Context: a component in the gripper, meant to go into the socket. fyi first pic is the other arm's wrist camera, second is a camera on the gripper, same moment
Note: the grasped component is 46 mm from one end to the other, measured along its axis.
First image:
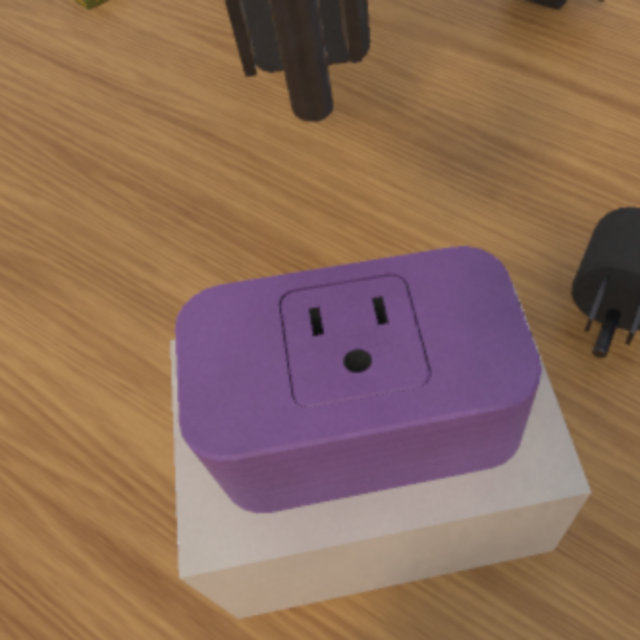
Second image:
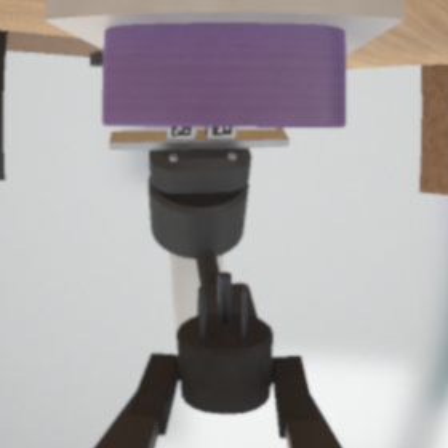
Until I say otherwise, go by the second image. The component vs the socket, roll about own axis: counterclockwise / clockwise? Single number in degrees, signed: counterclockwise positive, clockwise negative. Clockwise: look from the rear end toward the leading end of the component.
0
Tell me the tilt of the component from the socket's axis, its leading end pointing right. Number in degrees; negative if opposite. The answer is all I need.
0
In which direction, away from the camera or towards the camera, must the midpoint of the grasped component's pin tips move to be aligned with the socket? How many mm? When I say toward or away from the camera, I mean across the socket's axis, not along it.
0.0 mm
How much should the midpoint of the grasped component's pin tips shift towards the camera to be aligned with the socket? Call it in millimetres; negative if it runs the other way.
0.0
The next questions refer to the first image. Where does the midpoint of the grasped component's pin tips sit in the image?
(307, 81)
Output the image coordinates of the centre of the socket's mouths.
(352, 336)
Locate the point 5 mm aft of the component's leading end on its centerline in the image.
(298, 35)
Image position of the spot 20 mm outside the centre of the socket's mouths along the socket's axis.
(338, 258)
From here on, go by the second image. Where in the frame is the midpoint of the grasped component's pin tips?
(224, 280)
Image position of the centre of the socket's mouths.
(223, 126)
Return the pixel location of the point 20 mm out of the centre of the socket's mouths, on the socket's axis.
(223, 193)
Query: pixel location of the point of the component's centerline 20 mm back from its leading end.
(224, 334)
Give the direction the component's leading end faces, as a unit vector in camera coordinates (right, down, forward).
[0.01, -1.00, -0.02]
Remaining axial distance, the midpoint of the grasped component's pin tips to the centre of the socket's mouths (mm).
48.2 mm
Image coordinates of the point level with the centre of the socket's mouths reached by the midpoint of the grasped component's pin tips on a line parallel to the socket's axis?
(223, 126)
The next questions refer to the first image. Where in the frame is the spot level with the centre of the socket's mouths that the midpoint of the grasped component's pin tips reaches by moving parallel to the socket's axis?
(352, 336)
